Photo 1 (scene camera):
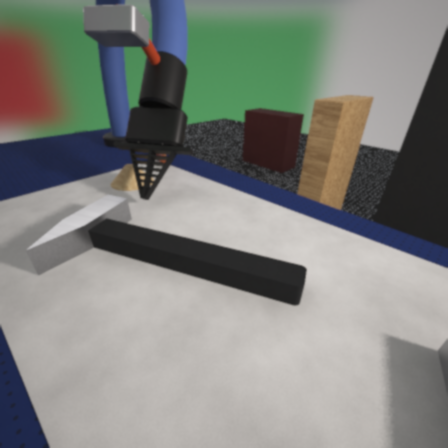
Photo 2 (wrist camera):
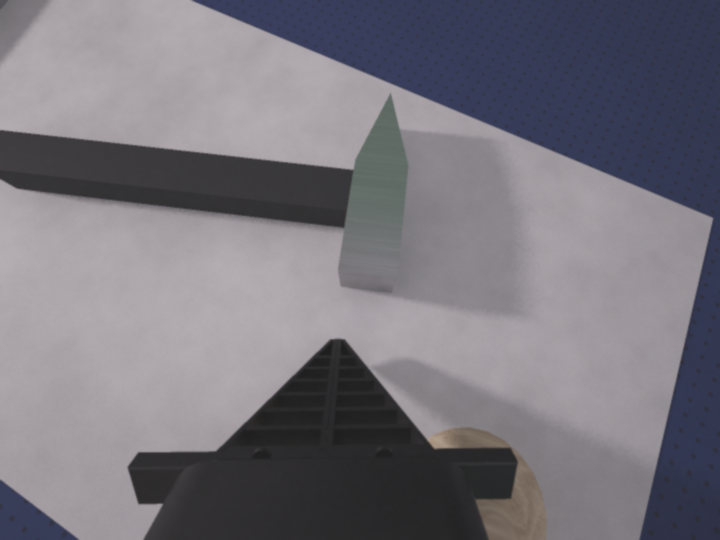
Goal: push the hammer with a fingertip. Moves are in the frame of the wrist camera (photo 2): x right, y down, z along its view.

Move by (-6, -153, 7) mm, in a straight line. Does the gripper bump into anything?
Yes.

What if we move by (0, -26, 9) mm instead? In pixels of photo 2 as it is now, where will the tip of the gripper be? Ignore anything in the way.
(338, 294)

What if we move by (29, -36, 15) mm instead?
(393, 274)

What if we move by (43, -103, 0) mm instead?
(424, 139)

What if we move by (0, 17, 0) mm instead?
(337, 381)
